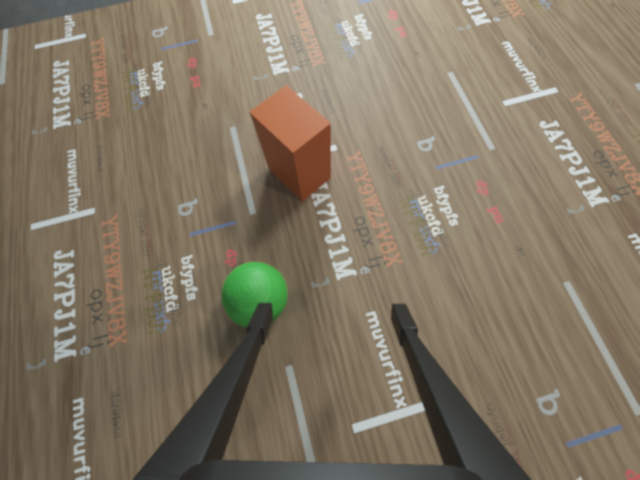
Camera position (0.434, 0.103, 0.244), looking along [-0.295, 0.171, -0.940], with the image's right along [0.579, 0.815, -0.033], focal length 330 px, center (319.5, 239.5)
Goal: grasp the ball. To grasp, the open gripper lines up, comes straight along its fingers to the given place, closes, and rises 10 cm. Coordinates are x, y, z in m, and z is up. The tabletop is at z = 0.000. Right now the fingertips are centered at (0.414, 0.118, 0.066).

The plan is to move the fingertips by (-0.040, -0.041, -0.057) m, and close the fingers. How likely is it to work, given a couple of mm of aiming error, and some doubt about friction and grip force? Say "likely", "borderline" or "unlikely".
borderline

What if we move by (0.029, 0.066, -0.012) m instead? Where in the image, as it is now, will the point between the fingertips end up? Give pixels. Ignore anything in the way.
(453, 287)

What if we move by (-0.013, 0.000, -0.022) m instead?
(319, 298)

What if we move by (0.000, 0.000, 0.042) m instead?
(331, 297)

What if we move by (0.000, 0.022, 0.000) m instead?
(364, 287)

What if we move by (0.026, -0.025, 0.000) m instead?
(322, 383)

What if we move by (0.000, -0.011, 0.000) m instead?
(315, 323)

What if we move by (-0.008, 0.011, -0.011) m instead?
(339, 290)

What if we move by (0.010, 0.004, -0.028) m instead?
(347, 328)
